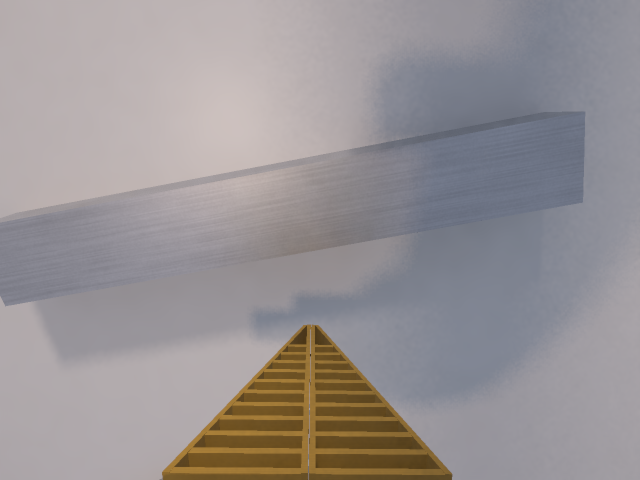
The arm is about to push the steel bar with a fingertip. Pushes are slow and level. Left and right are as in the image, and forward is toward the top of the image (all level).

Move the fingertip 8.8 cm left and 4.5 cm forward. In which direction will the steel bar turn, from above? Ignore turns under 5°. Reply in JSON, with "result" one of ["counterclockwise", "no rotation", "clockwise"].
{"result": "clockwise"}
